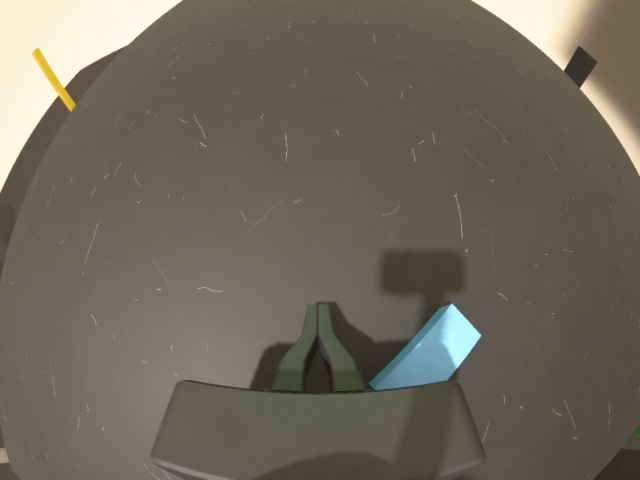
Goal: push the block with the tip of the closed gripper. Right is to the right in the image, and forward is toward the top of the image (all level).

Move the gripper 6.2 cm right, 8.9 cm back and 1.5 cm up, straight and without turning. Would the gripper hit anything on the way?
Yes
